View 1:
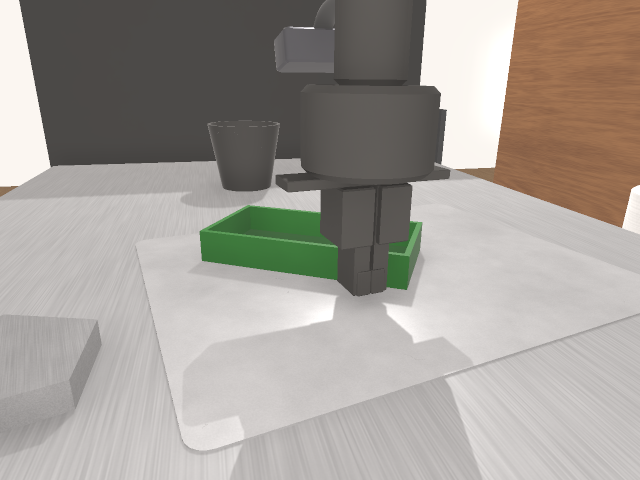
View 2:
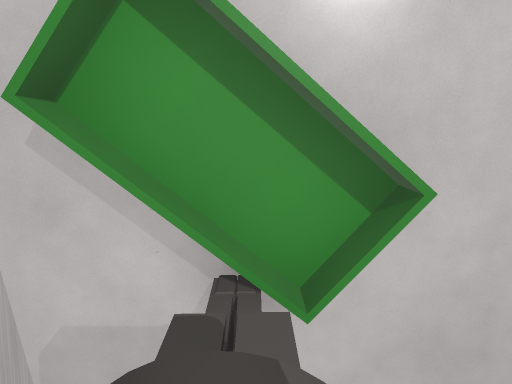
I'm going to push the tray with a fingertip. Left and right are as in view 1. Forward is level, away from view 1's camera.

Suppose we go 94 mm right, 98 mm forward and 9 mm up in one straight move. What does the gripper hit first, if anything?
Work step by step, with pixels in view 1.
Path of the gripper's tip: (361, 286) to (461, 227)
Height above the table: 7 mm to 17 mm
After 3 mm, a finger hits the tray at (372, 252).
Answer: The tray
